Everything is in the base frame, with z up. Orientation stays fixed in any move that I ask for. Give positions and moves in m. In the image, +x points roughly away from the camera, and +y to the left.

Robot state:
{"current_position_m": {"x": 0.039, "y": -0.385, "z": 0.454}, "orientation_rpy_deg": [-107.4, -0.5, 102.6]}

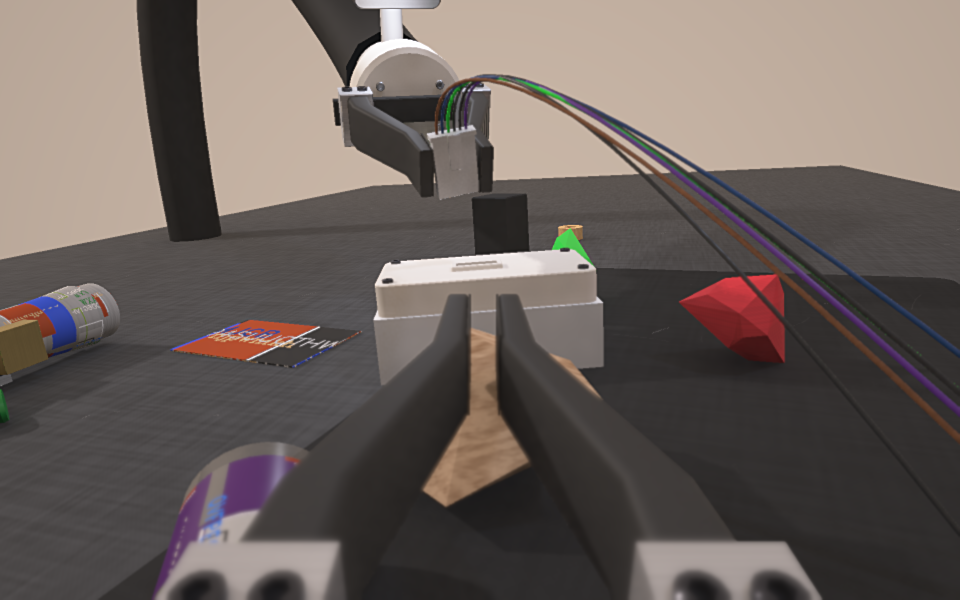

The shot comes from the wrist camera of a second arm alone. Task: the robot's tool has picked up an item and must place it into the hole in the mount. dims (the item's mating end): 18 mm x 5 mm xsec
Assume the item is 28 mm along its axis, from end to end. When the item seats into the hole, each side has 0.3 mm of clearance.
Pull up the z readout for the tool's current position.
0.454 m
